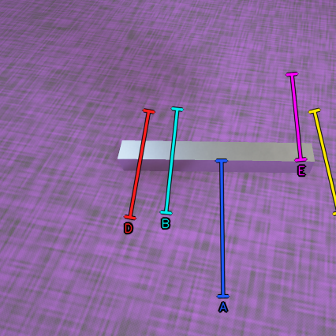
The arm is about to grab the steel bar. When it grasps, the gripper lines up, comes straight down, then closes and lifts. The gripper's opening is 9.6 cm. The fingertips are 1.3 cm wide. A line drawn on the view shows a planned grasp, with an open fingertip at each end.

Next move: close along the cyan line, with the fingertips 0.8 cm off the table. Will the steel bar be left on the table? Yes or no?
No
